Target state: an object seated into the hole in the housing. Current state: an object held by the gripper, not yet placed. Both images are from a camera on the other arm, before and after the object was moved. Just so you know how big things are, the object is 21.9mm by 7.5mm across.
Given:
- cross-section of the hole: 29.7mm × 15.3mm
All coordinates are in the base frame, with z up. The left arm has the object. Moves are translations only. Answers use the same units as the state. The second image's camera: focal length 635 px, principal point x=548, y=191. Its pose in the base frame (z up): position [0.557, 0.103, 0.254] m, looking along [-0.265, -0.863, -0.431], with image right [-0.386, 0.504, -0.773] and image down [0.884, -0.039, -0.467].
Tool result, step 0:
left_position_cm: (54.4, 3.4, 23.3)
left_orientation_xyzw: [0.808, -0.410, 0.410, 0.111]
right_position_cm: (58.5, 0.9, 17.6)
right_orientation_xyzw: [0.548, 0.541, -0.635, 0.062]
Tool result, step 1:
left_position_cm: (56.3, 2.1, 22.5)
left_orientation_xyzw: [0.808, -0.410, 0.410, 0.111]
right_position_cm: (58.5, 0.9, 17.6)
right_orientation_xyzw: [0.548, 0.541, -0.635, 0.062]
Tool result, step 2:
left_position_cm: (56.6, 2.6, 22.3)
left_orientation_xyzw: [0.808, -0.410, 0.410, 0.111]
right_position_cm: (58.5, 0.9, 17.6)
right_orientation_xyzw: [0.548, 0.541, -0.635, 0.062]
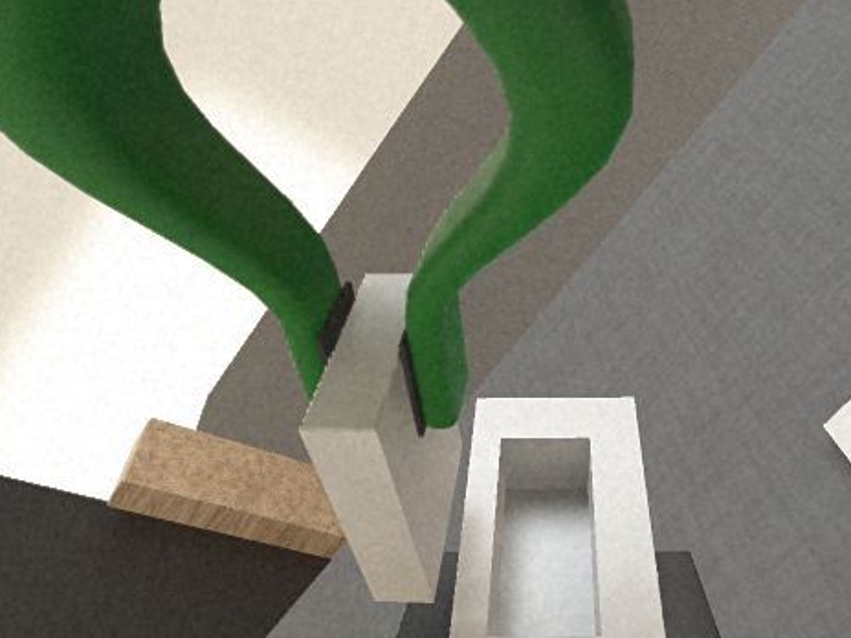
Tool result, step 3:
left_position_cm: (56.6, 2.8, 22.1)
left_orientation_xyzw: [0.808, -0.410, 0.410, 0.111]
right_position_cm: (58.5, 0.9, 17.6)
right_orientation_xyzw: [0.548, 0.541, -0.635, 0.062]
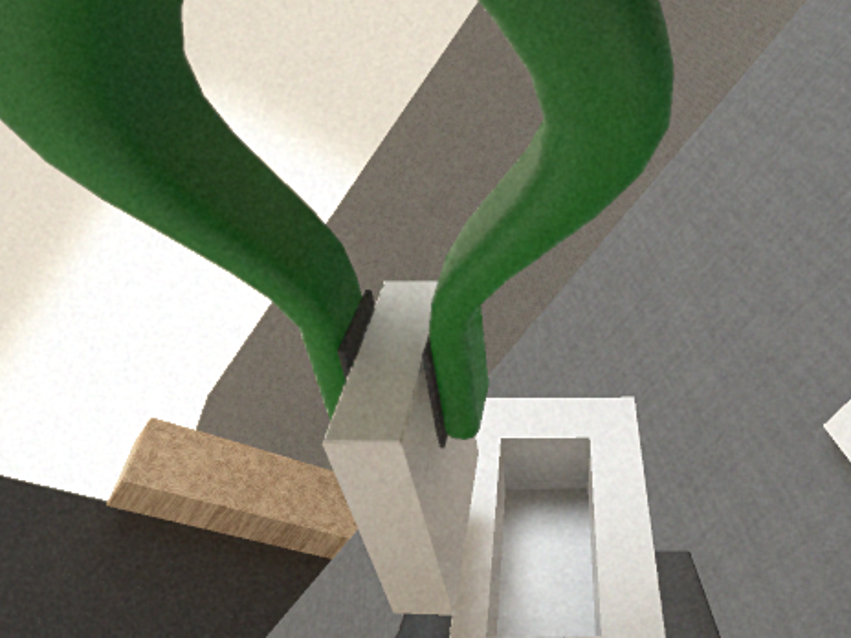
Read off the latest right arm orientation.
[0.548, 0.541, -0.635, 0.062]
